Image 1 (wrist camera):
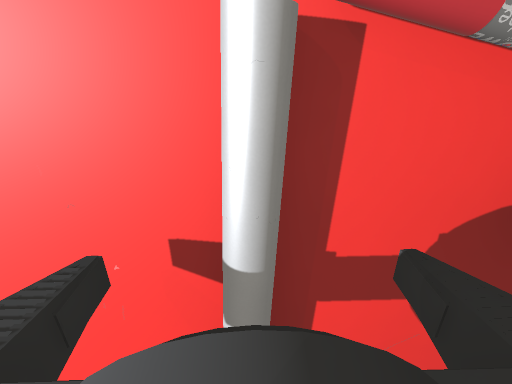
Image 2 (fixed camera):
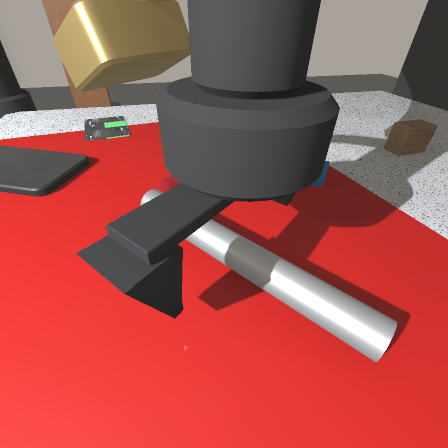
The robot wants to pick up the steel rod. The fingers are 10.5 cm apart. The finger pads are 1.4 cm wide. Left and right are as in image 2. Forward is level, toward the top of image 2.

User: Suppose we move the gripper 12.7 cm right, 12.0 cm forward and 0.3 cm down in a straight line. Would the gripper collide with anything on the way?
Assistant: Yes.
